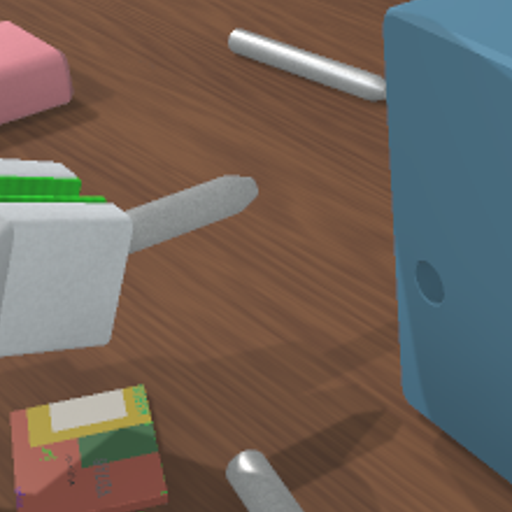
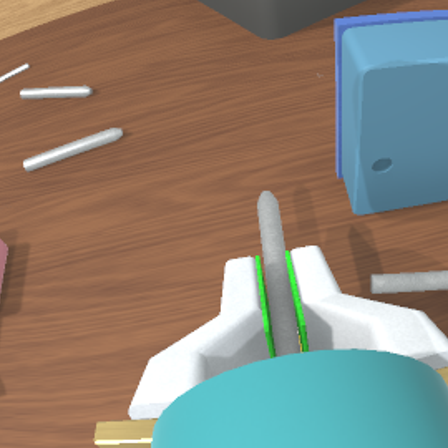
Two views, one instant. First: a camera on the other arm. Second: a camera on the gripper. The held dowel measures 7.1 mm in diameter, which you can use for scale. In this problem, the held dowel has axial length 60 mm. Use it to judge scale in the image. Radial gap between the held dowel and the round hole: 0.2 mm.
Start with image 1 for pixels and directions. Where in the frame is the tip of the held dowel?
(252, 186)
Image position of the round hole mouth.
(428, 283)
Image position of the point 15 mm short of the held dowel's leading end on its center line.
(179, 213)
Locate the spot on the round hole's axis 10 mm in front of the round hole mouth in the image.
(379, 305)
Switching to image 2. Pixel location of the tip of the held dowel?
(266, 193)
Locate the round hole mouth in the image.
(382, 165)
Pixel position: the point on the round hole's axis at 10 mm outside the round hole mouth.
(390, 186)
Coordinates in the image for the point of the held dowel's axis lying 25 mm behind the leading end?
(274, 256)
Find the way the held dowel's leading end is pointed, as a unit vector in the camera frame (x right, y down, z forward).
[-0.11, -0.78, 0.61]
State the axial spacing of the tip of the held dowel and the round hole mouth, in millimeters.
7
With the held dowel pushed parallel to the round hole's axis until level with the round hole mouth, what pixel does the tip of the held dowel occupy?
(264, 179)
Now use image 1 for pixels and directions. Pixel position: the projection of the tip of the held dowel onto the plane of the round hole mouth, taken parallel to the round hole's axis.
(284, 175)
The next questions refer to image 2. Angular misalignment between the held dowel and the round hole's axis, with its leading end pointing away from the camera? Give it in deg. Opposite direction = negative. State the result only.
0
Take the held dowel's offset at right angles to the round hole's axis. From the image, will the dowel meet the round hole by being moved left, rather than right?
No
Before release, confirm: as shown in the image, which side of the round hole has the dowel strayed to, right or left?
Left
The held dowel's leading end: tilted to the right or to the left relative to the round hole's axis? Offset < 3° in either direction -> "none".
none
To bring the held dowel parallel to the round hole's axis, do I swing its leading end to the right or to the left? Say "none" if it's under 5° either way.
none
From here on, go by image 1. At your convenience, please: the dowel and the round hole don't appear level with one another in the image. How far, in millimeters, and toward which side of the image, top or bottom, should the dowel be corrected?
Toward the bottom, 27 mm
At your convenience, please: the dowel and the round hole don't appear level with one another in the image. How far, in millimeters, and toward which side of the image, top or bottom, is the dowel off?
Toward the top, 27 mm
